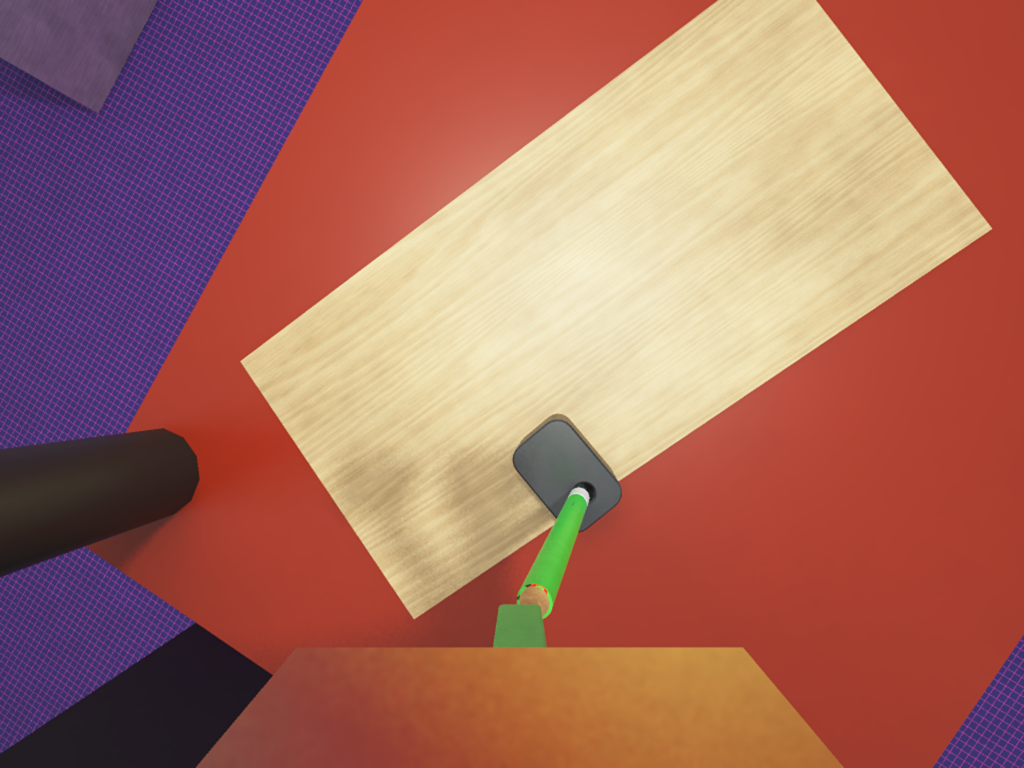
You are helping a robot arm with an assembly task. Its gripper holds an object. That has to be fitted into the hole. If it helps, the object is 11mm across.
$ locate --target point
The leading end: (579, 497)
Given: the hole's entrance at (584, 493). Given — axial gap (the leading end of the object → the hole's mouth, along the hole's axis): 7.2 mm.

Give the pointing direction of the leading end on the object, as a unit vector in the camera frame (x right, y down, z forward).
[0.24, -0.02, 0.97]
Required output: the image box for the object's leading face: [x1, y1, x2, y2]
[571, 489, 587, 505]
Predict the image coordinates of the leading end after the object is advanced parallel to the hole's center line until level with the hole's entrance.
(579, 493)
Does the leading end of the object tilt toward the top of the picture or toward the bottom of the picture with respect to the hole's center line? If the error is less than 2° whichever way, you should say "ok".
ok
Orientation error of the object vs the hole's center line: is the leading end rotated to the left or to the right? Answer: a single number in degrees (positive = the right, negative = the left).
9
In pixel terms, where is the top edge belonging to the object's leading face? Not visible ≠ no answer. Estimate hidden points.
(579, 489)
